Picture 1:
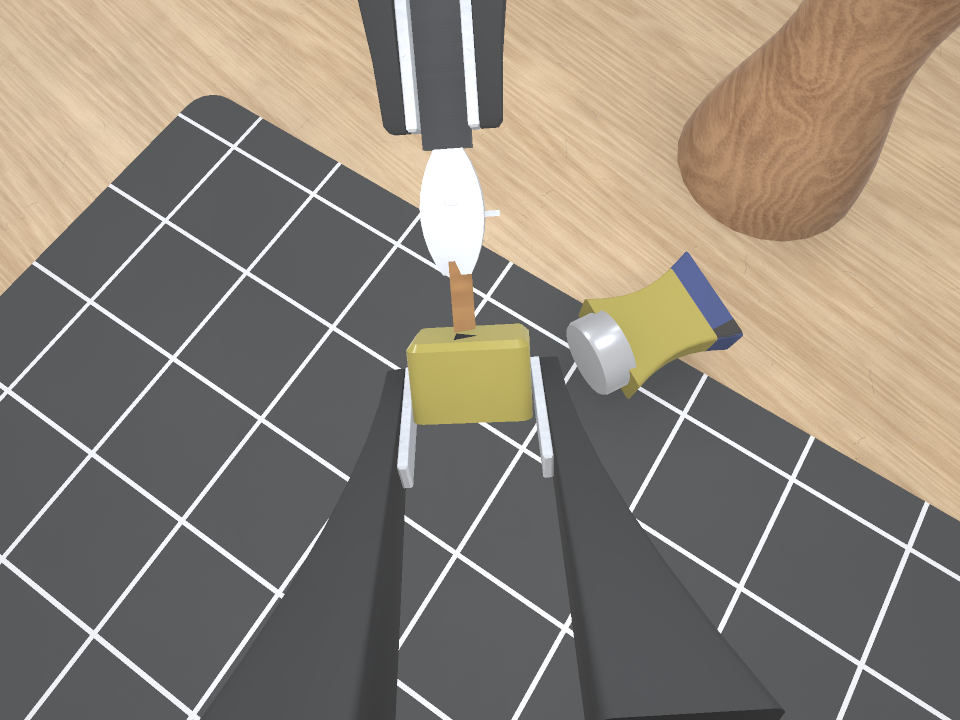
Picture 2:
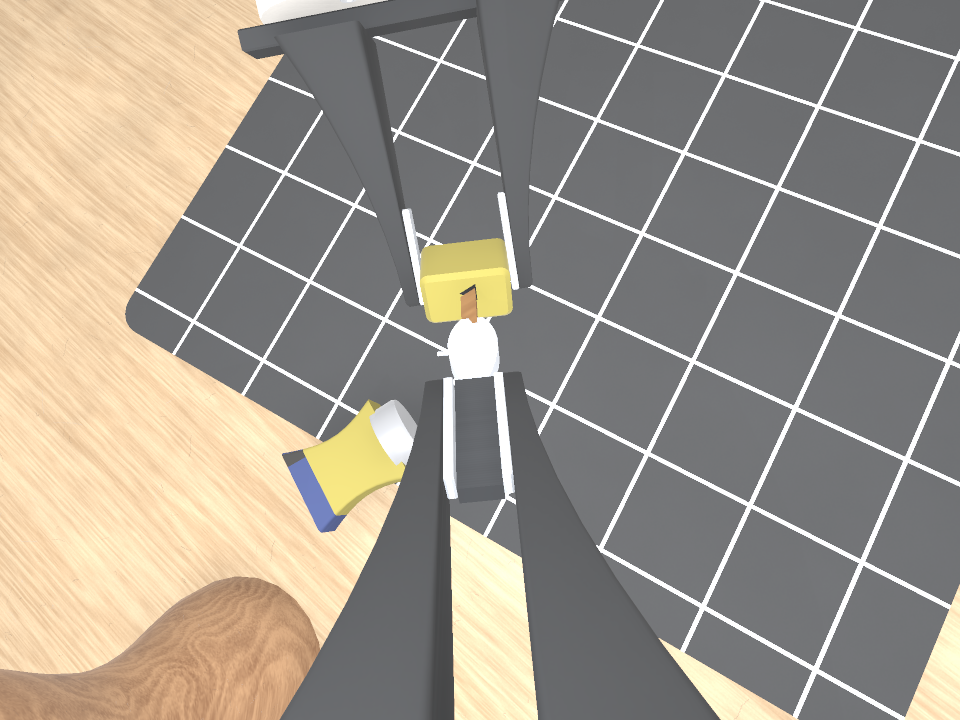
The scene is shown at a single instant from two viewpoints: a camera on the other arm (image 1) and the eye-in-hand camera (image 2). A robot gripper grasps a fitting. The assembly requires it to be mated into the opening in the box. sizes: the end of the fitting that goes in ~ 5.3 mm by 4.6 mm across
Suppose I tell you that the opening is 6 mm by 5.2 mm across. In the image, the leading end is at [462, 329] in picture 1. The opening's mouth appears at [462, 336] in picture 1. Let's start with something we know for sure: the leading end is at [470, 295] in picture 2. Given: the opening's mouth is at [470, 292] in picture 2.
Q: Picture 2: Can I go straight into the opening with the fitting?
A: Yes. It's lined up and straight, so guide it straight in.
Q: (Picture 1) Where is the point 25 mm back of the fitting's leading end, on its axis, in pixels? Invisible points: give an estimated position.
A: [453, 214]
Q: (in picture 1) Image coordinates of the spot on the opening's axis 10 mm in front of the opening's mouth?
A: [459, 291]
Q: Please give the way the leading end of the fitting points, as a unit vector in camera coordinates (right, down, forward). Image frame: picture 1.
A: [0.07, 0.96, 0.28]
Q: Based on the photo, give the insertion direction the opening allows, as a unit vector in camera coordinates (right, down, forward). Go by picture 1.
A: [0.07, 0.96, 0.28]
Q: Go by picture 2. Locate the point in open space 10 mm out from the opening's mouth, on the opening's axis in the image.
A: [471, 313]
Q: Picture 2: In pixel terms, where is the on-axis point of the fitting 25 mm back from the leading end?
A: [473, 351]
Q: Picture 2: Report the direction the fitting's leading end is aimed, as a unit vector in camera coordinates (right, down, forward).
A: [-0.04, -0.66, 0.75]
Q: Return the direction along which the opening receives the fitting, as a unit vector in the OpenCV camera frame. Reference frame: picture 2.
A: [-0.04, -0.66, 0.75]
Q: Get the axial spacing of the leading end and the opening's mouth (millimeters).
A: 1.5 mm
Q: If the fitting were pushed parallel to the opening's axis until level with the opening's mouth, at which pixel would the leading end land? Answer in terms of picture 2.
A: [470, 292]
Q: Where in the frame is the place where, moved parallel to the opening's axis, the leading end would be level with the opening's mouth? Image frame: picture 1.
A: [462, 336]
